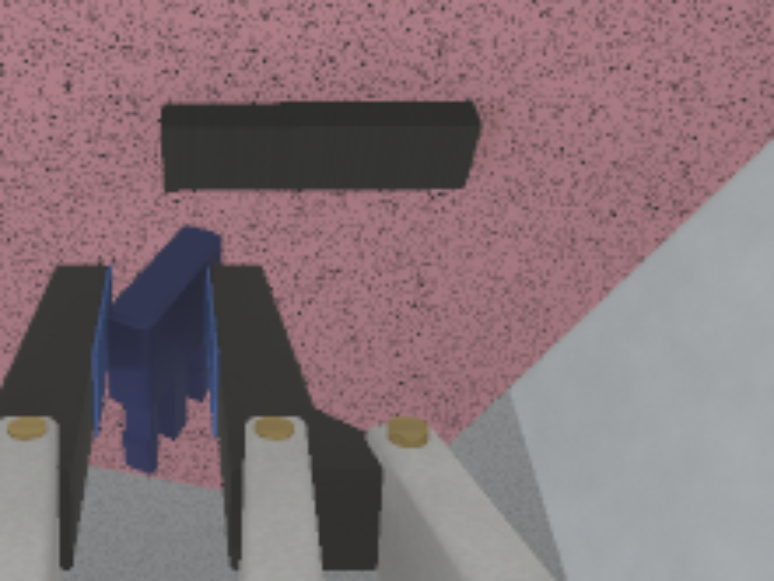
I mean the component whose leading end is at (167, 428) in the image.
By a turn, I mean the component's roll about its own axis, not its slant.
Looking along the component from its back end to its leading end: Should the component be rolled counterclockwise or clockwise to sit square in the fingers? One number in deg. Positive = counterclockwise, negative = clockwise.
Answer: 28
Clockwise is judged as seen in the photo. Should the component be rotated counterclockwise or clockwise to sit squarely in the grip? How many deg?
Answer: 28 degrees counterclockwise
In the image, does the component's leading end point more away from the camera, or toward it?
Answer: away
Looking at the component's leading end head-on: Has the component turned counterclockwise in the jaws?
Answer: yes
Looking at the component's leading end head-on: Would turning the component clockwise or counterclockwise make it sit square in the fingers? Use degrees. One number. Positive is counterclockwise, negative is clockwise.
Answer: -28
